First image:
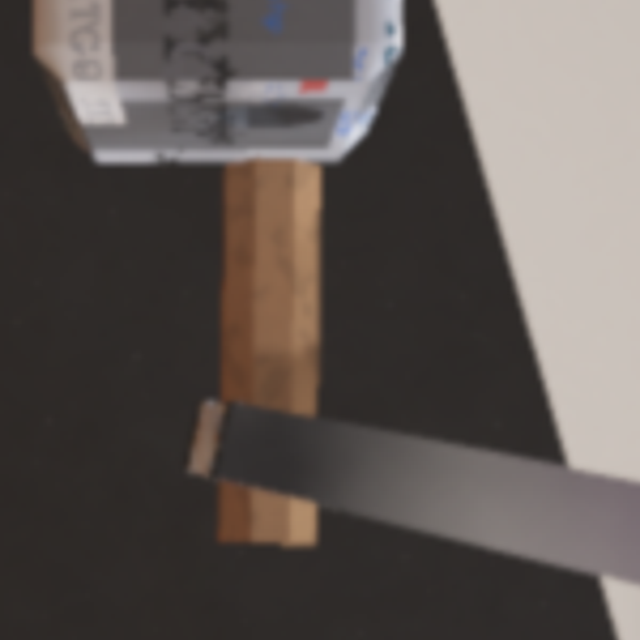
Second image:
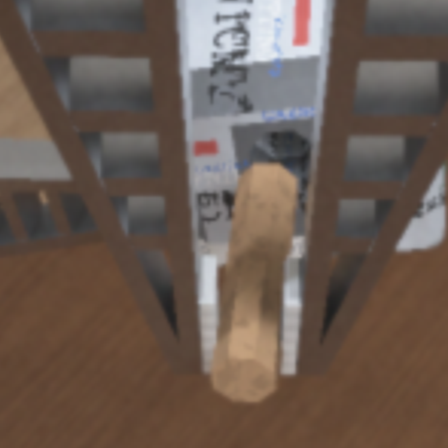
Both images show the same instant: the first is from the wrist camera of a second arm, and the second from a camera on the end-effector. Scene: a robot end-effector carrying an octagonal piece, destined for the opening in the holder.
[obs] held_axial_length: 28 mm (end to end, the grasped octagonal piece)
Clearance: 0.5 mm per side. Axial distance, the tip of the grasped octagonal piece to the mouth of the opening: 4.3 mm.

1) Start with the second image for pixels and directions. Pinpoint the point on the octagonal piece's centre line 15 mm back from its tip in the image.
[255, 286]
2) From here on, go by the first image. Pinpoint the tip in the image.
[271, 168]
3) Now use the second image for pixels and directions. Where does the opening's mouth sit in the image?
[283, 161]
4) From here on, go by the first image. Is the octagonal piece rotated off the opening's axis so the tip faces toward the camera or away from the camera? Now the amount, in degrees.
3 degrees away
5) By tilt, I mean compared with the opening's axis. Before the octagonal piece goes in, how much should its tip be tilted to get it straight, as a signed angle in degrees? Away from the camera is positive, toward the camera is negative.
-3°
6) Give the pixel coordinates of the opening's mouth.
[270, 116]
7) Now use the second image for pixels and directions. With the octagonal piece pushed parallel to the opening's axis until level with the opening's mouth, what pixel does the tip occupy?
[269, 162]
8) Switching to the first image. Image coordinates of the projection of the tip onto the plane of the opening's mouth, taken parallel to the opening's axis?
[271, 111]
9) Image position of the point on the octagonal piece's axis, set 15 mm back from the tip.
[268, 366]
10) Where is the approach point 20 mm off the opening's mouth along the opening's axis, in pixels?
[271, 377]
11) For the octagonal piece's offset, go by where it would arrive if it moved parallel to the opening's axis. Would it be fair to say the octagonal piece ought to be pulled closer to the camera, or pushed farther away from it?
pushed
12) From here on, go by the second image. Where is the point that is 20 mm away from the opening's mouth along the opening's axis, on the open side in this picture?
[277, 287]
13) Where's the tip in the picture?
[268, 188]
